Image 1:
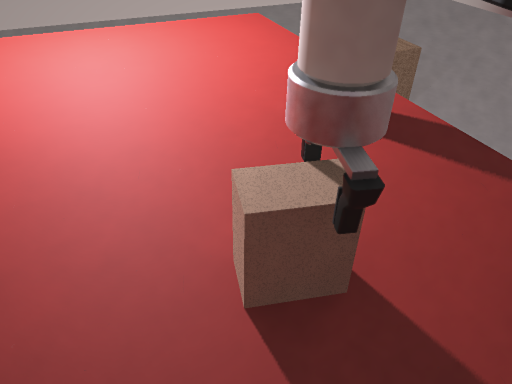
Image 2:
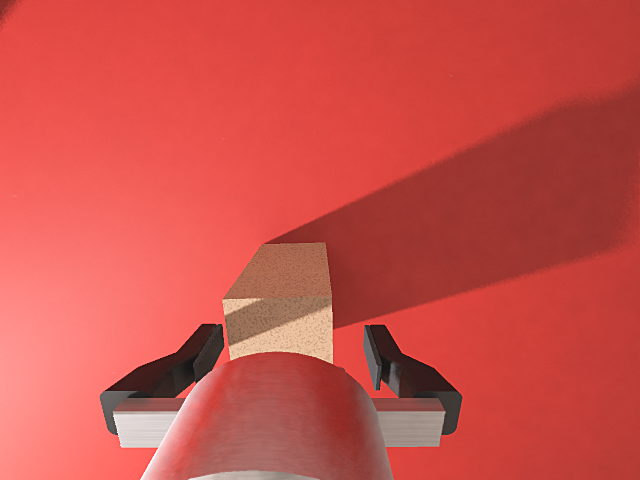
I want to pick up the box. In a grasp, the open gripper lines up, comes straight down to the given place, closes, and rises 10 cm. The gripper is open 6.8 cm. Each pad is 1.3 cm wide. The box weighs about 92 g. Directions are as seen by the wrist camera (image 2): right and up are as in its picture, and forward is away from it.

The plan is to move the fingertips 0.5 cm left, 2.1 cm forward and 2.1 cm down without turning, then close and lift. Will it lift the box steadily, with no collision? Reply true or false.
true

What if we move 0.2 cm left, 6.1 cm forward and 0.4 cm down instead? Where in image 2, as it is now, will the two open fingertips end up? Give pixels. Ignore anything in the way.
(251, 310) and (346, 310)

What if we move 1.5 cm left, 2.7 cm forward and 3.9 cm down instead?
(214, 384) and (329, 384)
